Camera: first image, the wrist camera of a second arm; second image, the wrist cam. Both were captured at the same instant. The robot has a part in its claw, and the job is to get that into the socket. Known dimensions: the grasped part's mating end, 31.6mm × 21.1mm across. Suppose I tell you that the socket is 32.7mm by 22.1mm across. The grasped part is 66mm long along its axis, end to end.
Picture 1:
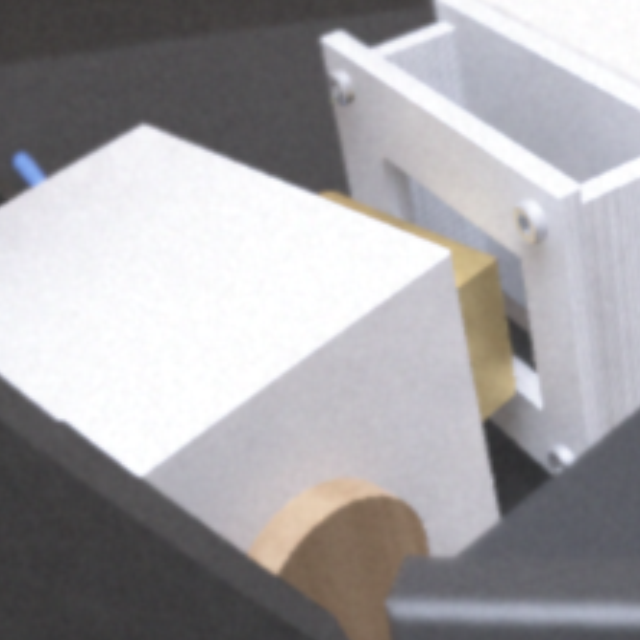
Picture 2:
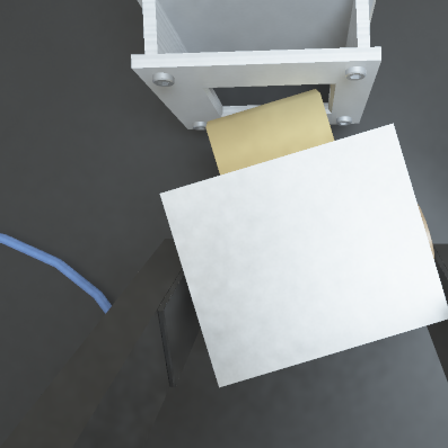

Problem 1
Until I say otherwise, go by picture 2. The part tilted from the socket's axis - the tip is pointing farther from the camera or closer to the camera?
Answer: Farther
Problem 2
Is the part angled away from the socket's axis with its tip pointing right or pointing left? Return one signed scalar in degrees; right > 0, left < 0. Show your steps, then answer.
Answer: Tip at x=265, y=117
50 mm back along its center line: x=315, y=283
If it were straight, that would be at x=272, y=290
The difference has a component of 43.0 px right
At about 3.46 px/mm, that's 43.0 / 3.46 = 12.4 mm
Its tail end leans asin(12.4 / 50) = 14° that way, so its tip points left
Answer: -14
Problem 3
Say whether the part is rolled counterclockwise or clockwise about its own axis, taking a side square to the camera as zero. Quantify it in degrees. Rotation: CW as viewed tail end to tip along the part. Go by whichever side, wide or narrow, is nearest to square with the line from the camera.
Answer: Counterclockwise, 1 degree
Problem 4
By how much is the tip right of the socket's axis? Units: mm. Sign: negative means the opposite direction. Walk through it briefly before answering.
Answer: Tip at x=265, y=117, socket at x=273, y=101
Gap along the axis ≈ 4.1 mm
Pushed straight in, it lands at x=265, y=102
Its miss has a component of 8.1 px left
Scale that way ≈ 3.5 px/mm
Offset = 8.1 / 3.5 = 2.3 mm
Answer: -2.3
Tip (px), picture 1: x=423, y=286
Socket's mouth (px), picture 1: x=458, y=278
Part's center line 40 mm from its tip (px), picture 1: x=193, y=454
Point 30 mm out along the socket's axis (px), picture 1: x=259, y=375
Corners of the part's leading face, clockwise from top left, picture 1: x=335, y=192, x=496, y=257, x=516, y=383, x=361, y=311
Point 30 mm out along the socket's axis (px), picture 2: x=277, y=206
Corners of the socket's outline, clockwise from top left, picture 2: x=207, y=89, x=331, y=85, x=328, y=112, x=223, y=116
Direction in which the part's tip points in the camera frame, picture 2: [-0.29, -0.96, -0.01]
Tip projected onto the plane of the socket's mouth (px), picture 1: x=449, y=273
